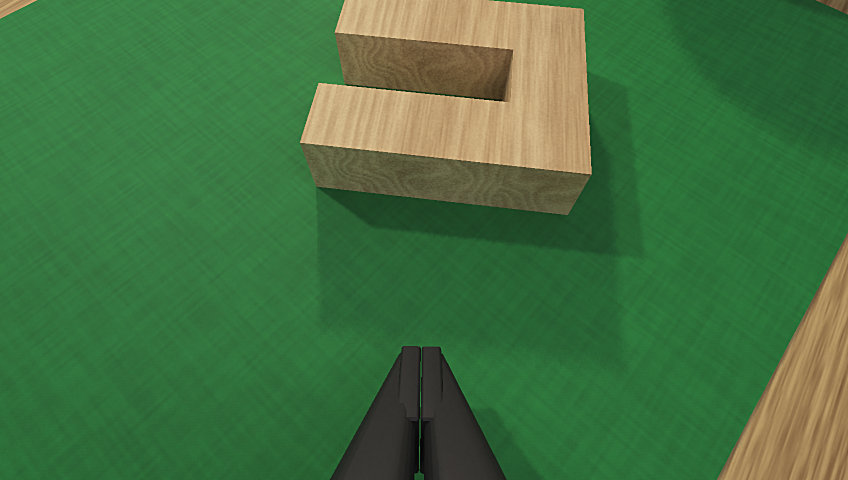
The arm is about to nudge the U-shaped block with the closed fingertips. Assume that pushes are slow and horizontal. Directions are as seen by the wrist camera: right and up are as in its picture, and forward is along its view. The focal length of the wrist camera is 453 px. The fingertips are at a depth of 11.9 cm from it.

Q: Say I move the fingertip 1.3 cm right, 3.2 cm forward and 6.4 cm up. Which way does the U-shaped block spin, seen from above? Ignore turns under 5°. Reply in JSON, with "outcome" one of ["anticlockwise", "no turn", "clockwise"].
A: {"outcome": "no turn"}
